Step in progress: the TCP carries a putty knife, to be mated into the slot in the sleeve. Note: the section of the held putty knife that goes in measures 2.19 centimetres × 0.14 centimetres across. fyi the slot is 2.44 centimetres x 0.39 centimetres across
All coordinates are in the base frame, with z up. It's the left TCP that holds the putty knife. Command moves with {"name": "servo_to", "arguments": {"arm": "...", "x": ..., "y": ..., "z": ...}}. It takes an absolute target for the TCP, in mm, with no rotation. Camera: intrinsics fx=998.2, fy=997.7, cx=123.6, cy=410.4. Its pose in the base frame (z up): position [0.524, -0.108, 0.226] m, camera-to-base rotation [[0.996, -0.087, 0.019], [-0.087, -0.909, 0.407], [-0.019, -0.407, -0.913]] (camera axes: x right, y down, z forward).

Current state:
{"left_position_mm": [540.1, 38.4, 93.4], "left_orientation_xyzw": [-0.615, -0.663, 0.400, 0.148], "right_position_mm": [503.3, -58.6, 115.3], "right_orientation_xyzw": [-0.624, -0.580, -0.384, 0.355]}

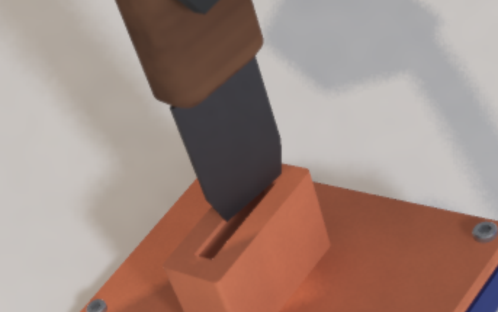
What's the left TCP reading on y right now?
38.4

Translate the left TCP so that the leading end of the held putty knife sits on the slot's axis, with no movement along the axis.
{"name": "servo_to", "arguments": {"arm": "left", "x": 535.6, "y": 33.7, "z": 93.3}}

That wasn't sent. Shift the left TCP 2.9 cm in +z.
{"name": "servo_to", "arguments": {"arm": "left", "x": 540.1, "y": 38.4, "z": 122.4}}
